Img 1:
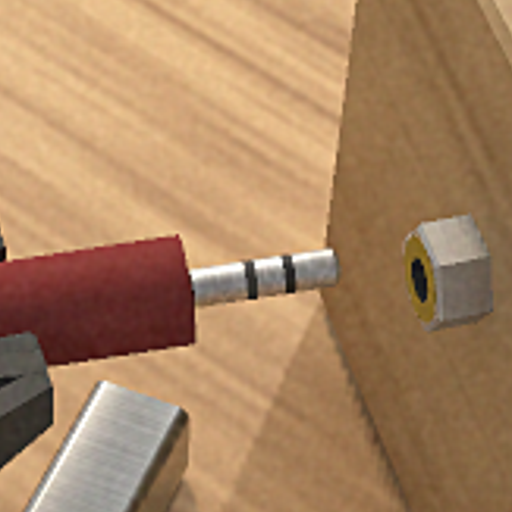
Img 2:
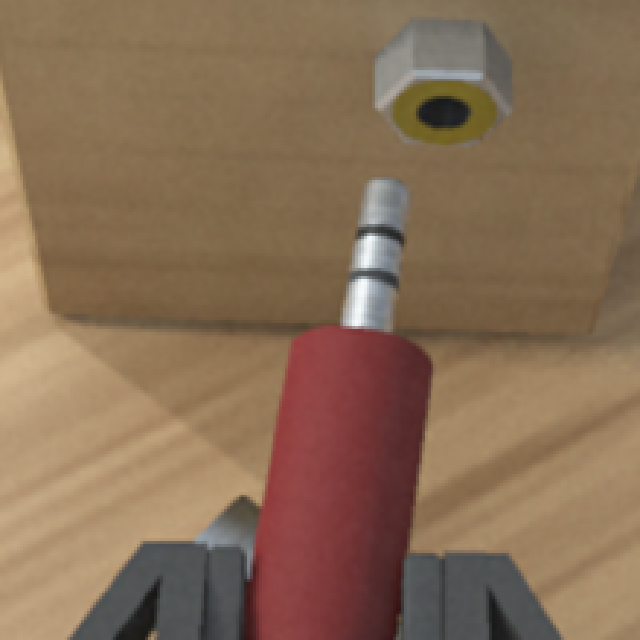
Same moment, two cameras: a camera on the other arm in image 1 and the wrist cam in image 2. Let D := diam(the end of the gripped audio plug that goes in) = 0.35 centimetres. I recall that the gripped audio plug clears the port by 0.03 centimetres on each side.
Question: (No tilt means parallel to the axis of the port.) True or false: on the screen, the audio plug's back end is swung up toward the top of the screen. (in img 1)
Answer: True
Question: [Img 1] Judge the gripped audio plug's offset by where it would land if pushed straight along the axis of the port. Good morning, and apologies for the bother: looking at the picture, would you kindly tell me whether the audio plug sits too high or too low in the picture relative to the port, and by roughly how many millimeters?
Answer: Too high, by 3 mm
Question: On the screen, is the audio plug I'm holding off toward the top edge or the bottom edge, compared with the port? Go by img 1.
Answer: top
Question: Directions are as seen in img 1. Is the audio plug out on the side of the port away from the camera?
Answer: Yes
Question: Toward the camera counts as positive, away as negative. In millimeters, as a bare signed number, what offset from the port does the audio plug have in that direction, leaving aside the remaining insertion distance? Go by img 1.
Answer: -3
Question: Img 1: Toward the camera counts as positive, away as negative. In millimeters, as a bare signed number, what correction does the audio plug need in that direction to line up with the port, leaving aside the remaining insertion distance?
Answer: 3
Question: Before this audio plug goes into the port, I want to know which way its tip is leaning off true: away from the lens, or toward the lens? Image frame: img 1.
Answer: Toward the lens
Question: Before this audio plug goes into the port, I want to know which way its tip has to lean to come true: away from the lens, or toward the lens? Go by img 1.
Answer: Away from the lens
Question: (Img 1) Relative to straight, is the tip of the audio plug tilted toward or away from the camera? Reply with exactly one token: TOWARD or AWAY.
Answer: TOWARD
